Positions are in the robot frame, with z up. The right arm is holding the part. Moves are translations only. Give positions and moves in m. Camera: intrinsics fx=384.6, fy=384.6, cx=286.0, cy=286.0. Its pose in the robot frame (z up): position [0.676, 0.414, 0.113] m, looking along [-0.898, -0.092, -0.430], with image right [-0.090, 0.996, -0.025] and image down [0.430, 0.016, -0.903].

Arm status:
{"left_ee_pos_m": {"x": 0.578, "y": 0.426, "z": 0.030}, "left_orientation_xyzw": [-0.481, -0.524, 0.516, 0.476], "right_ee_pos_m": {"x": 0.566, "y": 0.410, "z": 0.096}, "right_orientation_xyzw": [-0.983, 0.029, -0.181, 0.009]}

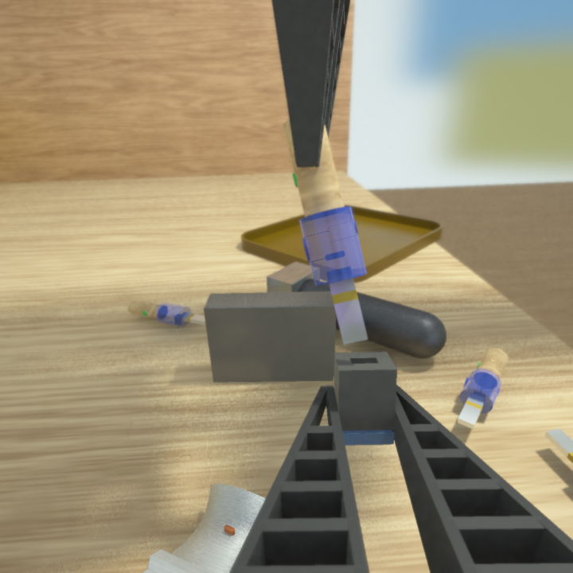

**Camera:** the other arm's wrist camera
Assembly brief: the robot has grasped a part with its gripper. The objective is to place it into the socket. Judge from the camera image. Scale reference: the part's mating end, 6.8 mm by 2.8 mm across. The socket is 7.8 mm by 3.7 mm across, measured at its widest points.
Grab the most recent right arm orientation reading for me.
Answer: [-0.983, 0.029, -0.181, 0.009]
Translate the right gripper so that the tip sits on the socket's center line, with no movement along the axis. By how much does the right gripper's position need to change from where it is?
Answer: {"x": -0.002, "y": 0.003, "z": 0.000}
